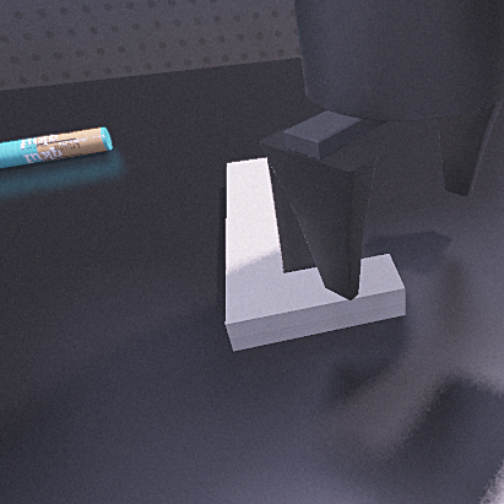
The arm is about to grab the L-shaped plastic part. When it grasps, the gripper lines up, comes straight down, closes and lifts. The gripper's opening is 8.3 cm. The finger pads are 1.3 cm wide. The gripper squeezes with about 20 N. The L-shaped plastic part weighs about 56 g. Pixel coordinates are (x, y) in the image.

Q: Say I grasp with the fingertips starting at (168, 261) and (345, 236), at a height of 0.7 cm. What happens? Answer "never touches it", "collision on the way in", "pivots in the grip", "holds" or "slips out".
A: holds
